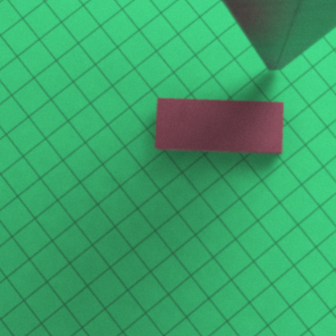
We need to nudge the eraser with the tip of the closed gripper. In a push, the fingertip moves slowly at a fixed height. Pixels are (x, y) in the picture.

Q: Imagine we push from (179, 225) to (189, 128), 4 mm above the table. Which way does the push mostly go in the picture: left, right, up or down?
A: up

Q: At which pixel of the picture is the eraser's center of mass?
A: (220, 126)

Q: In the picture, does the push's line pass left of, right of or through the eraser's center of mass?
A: Left of it

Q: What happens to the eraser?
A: It slides, and turns clockwise by about 20° (seen from above).
